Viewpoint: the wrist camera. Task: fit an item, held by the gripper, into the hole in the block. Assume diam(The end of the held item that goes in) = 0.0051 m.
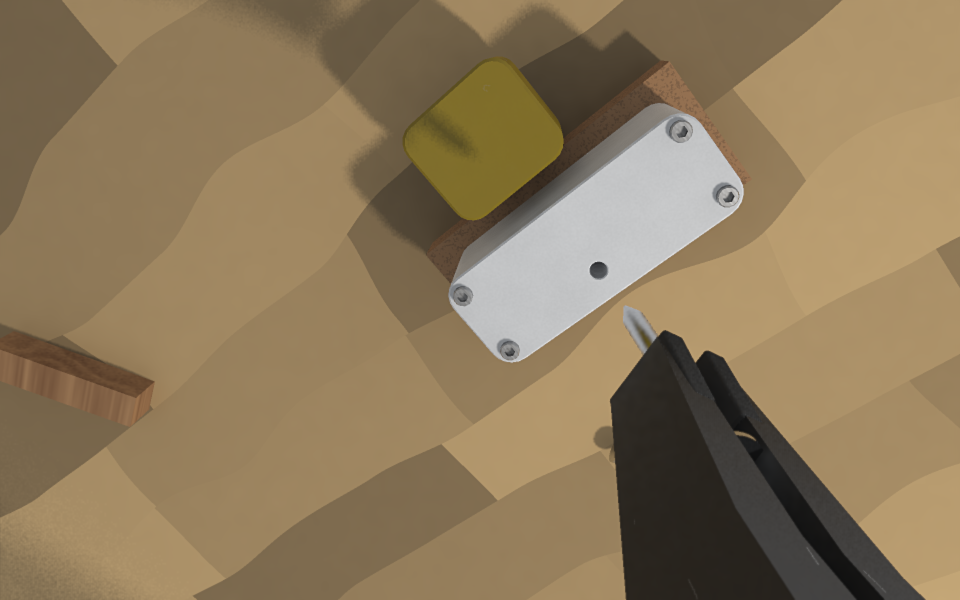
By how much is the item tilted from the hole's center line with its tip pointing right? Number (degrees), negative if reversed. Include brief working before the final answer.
Tip at (625, 306)
10 mm back along its center line: (636, 324)
If it were straight, that would be at (630, 322)
The difference has a component of 5.7 px right
At about 4.48 px/mm, that's 5.7 / 4.48 = 1.3 mm
Its rear end leans asin(1.3 / 10) = 7° that way, so its tip points left
Answer: -7
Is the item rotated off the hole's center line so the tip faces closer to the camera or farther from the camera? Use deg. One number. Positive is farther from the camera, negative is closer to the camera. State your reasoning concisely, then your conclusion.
If it were straight, the item would be seen about 22° from end-on
It's seen about 28° from end-on
Its rear end leans 28 - 22 = 6° farther from the camera, so its tip points closer to the camera
Answer: -6
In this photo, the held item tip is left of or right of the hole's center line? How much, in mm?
4.1 mm right
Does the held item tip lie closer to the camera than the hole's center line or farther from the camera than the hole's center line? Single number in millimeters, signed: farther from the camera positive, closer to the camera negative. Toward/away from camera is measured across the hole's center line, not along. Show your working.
Tip at (625, 306), hole at (598, 270)
Gap along the axis ≈ 42.4 mm
Pushed straight in, it lands at (608, 256)
Its miss has a component of 10.8 px closer to the camera
Scale that way ≈ 3.16 px/mm
Offset = 10.8 / 3.16 = 3.4 mm
Answer: -3.4
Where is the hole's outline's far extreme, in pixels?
(600, 278)
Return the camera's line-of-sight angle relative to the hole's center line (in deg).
18
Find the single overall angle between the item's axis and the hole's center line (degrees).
9
